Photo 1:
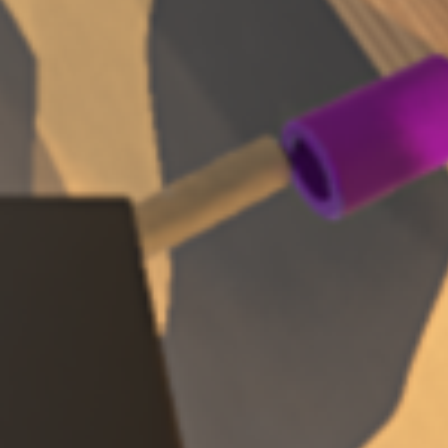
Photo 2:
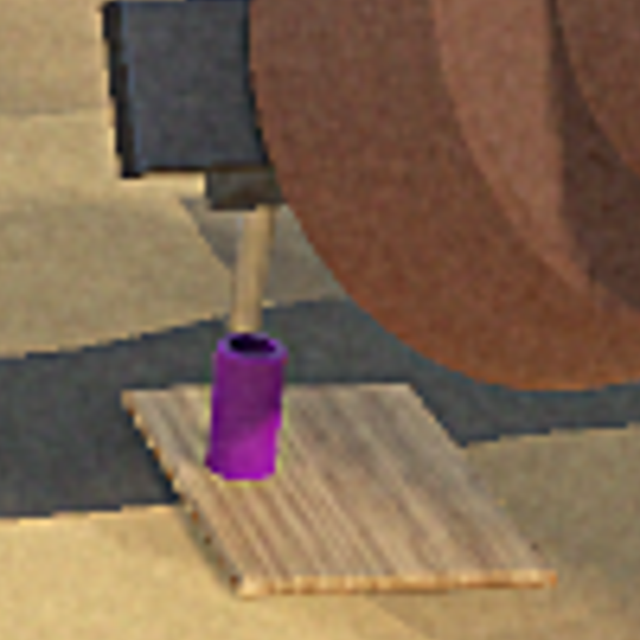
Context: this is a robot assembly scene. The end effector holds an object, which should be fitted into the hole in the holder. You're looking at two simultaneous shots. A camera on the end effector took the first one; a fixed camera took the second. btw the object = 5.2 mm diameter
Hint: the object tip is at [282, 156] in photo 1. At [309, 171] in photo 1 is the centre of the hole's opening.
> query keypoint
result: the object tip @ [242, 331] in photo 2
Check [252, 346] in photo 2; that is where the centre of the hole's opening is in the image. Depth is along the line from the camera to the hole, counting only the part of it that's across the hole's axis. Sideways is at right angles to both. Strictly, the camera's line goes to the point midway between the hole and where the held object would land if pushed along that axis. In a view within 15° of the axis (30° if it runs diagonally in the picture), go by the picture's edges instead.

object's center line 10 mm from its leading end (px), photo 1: [203, 198]
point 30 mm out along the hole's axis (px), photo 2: [271, 151]
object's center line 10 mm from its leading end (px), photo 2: [252, 268]
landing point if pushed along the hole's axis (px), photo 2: [241, 339]
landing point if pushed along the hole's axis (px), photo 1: [292, 151]
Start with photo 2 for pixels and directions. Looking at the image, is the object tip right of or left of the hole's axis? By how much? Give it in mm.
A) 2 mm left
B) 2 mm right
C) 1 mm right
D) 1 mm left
A
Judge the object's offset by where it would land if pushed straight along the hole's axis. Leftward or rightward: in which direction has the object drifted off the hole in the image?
Leftward
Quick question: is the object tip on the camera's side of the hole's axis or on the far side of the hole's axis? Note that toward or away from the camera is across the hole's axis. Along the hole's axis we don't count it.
far side
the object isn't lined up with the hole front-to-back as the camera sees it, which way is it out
back, away from the camera
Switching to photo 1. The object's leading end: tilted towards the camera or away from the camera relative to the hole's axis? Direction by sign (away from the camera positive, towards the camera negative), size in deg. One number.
+3
